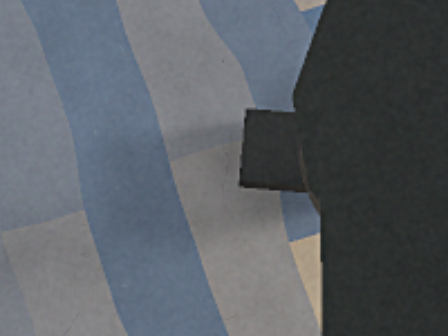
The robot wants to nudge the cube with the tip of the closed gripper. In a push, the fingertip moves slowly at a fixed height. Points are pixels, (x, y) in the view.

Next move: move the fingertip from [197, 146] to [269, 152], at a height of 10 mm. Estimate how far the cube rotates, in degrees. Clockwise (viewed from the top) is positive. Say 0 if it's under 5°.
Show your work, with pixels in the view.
In the view, it goes mostly right.
The center of mass is at [277, 152].
The push's line passes through the center of mass.
Pushing right, through the center of mass, slides it with almost no turn.
Answer: 0
